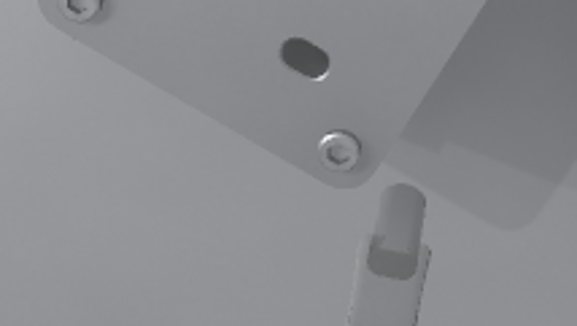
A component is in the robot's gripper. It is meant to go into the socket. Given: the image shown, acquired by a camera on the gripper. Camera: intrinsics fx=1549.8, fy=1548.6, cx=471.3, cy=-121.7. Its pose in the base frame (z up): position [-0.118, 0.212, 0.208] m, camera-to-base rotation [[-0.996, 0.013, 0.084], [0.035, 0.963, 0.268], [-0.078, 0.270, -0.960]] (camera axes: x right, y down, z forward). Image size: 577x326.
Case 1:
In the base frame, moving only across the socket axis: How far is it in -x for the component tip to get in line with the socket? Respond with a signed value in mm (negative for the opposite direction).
-13.2
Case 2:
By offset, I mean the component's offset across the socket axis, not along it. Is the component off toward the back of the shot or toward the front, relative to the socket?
Toward the back
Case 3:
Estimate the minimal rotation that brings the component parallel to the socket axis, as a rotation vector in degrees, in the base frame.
[-2, 3, 0]
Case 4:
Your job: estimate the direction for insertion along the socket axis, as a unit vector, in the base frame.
[0.00, 0.00, -1.00]
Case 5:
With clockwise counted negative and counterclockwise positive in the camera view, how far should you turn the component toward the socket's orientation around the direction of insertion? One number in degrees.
-20°
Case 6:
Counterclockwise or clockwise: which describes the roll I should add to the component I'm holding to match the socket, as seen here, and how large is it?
Clockwise, 20°.
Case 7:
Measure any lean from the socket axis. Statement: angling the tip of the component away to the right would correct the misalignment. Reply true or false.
true
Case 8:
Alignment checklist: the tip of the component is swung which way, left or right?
left
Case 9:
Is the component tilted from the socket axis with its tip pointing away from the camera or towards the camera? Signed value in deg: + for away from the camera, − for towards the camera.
3
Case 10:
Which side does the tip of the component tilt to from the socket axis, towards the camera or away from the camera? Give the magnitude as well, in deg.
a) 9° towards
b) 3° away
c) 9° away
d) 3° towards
b
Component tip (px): [404, 190]
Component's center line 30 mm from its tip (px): [384, 310]
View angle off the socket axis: 25°
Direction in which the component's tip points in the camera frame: [0.03, -0.23, 0.97]
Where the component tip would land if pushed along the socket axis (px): [412, 161]
